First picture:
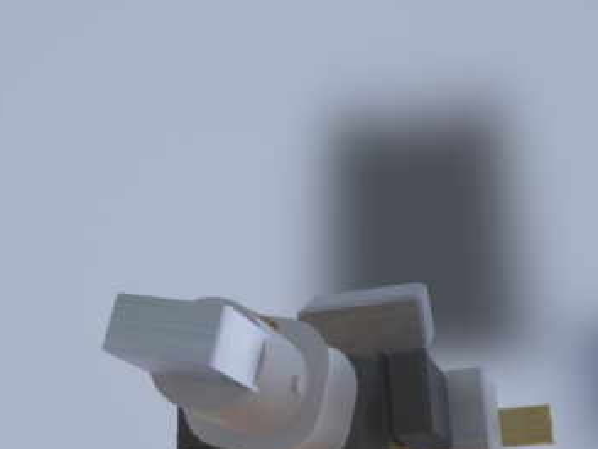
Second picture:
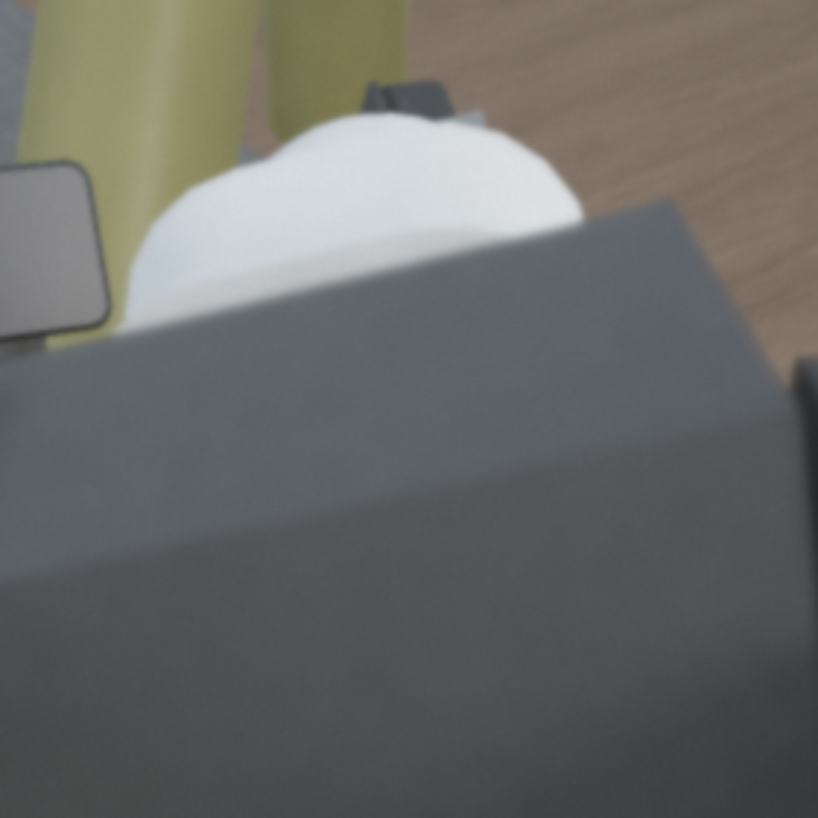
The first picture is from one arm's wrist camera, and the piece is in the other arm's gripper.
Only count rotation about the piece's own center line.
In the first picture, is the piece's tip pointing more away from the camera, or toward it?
toward

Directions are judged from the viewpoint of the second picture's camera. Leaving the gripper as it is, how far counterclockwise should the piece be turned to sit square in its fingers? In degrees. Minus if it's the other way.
-15

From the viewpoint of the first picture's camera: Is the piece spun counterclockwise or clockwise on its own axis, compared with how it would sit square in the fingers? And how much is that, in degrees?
clockwise, 15°
